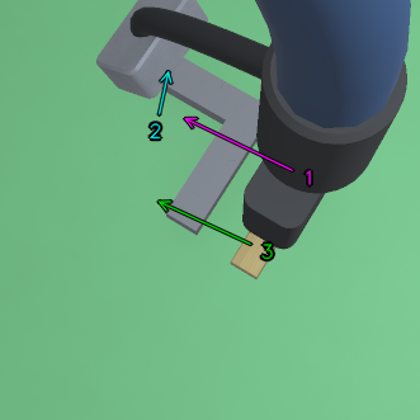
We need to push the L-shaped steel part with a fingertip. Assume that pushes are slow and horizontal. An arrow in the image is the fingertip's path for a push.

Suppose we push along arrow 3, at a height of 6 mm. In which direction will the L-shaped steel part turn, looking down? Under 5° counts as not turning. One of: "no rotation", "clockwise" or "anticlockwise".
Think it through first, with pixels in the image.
The push goes from (250, 244) to (159, 201).
In the image, it goes mostly left.
The center of mass is at (208, 130).
The push's line passes below the center of mass.
Pushing left, below the center of mass, turns it clockwise.
Answer: clockwise
